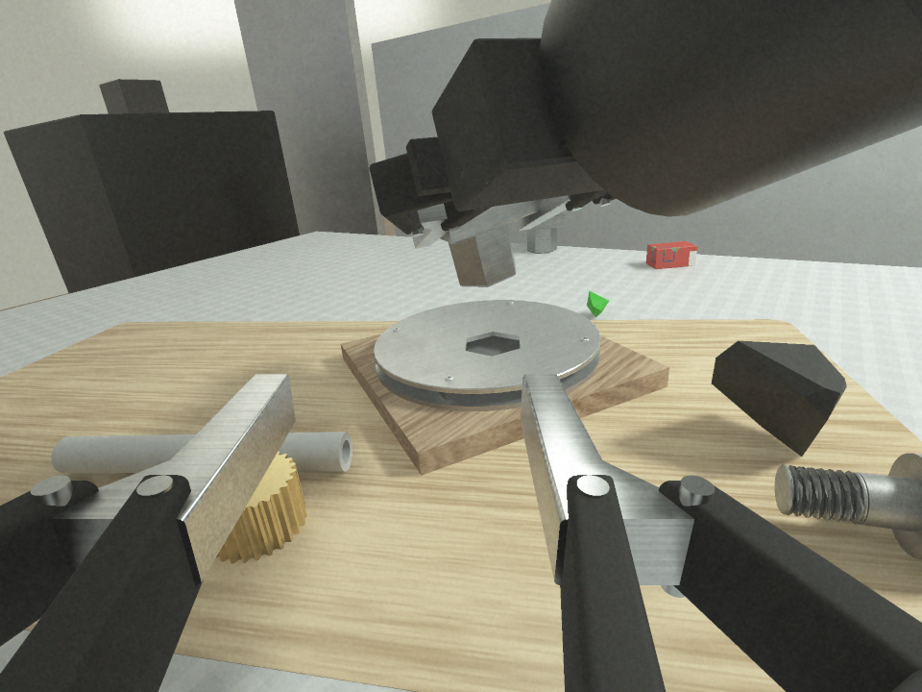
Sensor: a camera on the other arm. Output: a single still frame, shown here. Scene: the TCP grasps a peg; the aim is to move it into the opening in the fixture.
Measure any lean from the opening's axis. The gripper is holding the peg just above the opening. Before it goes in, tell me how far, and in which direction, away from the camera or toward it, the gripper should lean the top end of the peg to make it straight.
4.9 degrees, away from the camera

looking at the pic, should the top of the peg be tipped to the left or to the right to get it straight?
right
